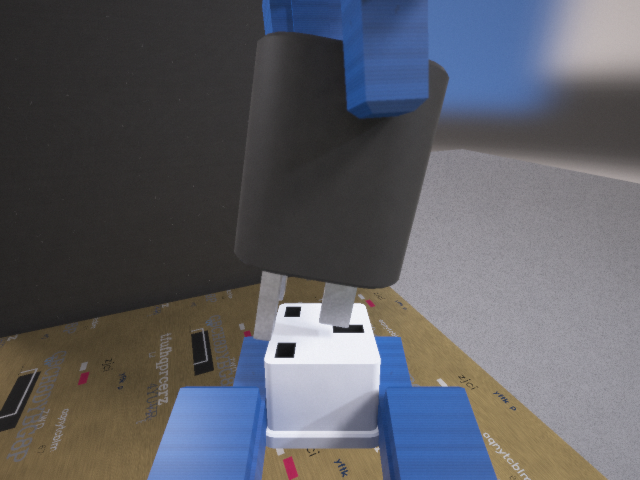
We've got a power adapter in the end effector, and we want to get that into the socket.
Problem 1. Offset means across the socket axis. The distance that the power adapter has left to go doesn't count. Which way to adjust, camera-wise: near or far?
Far.
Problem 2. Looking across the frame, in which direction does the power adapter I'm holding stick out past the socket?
To the left.
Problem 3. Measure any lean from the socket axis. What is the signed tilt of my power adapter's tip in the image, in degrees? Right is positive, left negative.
-10°
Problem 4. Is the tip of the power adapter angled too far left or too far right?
Too far left
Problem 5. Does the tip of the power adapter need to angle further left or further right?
Further right
